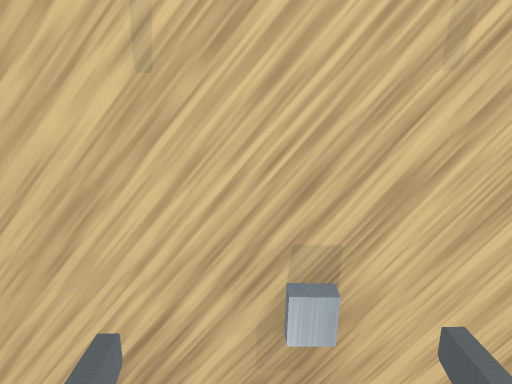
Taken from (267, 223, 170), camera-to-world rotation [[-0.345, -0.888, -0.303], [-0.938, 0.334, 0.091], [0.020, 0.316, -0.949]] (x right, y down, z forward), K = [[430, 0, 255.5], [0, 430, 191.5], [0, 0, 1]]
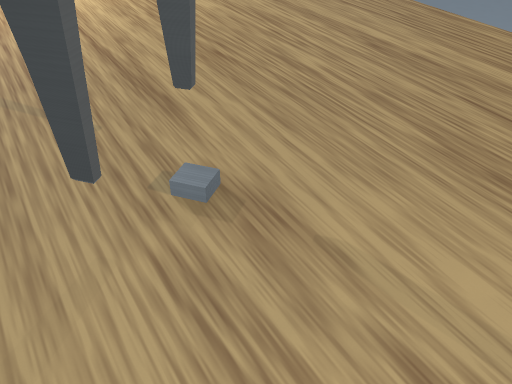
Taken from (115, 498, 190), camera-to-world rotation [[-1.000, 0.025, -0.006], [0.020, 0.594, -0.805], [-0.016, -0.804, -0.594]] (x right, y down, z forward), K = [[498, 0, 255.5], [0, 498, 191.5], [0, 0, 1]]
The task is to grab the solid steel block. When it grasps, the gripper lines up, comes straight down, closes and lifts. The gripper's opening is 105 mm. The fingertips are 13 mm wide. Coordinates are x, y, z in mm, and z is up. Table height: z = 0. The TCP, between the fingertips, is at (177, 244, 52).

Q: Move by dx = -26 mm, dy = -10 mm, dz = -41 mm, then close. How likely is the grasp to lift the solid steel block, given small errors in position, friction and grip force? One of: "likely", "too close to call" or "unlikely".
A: too close to call
